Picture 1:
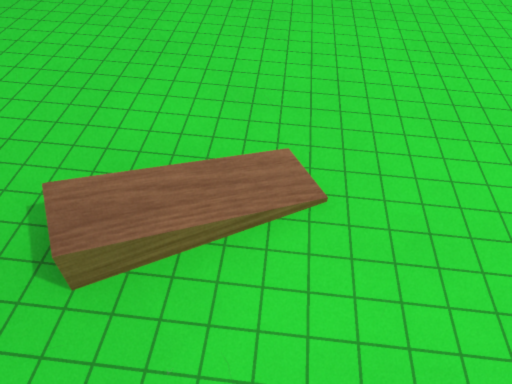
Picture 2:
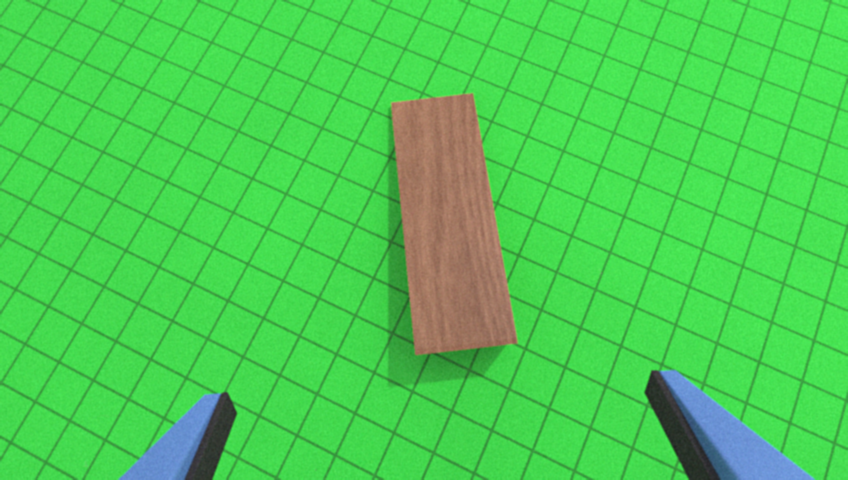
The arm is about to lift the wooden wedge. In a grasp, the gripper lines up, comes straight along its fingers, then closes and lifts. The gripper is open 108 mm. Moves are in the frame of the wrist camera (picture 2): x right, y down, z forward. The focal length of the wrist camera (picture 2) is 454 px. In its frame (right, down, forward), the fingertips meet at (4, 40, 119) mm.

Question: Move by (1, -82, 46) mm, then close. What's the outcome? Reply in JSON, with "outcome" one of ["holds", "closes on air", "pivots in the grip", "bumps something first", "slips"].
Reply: {"outcome": "closes on air"}

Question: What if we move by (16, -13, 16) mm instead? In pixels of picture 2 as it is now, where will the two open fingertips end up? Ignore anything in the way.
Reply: (310, 339) and (675, 320)

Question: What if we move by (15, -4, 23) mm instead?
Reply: (313, 362) and (658, 344)

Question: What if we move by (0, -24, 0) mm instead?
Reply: (233, 309) and (646, 287)

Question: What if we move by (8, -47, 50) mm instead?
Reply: (311, 227) and (602, 211)

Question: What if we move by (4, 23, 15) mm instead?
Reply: (267, 460) and (634, 442)
